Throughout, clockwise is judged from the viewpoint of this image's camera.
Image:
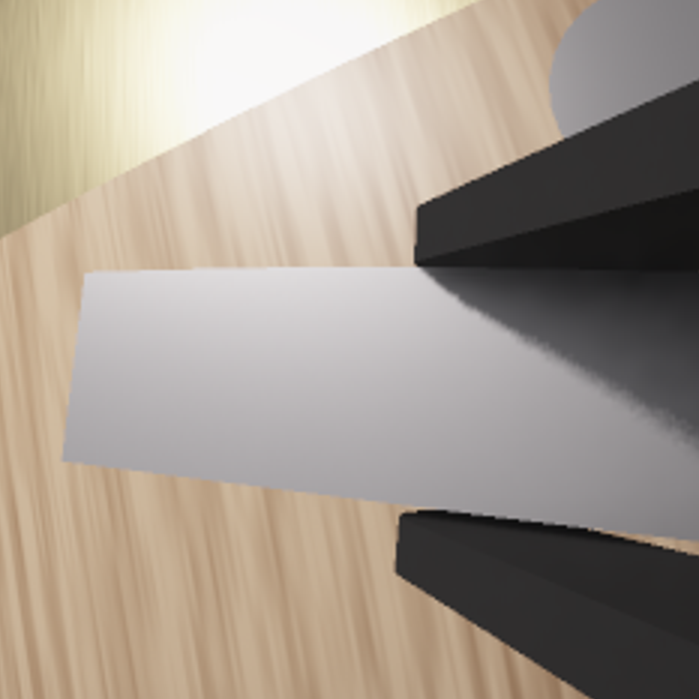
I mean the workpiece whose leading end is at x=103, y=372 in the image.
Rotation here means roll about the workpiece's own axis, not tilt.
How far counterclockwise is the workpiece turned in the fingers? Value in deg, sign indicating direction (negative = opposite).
-6
